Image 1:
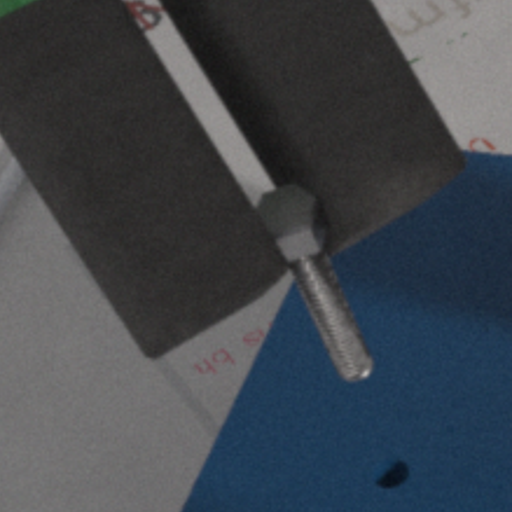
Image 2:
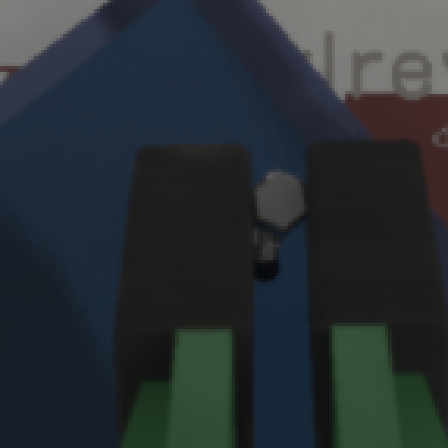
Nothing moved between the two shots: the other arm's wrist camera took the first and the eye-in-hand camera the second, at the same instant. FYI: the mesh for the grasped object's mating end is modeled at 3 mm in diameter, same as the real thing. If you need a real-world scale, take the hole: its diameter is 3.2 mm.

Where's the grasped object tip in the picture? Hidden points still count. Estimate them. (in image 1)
(355, 366)
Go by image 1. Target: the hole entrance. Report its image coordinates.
(390, 473)
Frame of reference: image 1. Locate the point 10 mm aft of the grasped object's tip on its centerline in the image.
(319, 287)
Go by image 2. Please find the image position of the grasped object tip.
(263, 246)
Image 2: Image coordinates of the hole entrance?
(264, 266)
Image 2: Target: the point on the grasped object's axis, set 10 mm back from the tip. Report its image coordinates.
(271, 223)
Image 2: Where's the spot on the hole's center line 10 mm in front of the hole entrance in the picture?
(263, 252)
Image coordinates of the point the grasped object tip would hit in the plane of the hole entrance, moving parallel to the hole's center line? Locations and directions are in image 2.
(265, 265)
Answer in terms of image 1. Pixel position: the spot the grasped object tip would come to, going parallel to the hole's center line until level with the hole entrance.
(391, 474)
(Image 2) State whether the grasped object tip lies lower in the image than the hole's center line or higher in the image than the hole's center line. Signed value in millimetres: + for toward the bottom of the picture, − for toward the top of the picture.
-0.1
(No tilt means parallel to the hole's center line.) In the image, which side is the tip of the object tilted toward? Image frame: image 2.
Left
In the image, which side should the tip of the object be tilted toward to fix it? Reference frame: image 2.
Right
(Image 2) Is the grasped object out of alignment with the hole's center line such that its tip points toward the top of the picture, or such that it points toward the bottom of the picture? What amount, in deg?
4° down
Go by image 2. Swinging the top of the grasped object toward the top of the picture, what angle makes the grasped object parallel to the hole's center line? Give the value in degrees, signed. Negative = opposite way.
-4
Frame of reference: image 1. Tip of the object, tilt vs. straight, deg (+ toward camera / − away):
-5°
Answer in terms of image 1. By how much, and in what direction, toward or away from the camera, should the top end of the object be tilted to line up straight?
5° away from the camera
